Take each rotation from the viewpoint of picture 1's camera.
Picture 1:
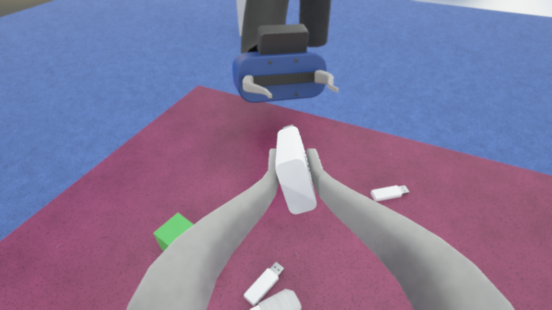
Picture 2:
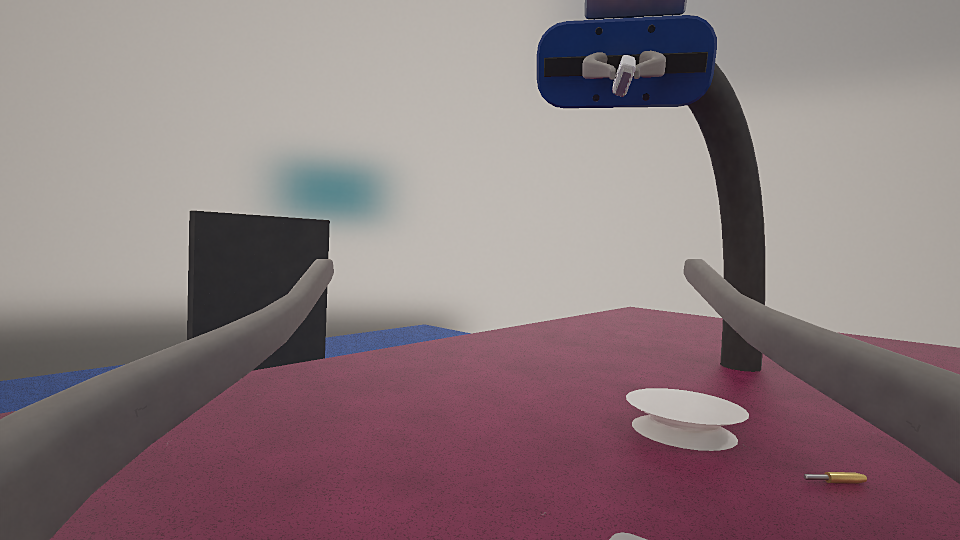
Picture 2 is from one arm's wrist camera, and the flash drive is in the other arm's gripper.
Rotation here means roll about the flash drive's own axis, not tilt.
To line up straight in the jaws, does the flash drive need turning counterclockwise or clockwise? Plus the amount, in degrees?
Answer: clockwise, 17.8°
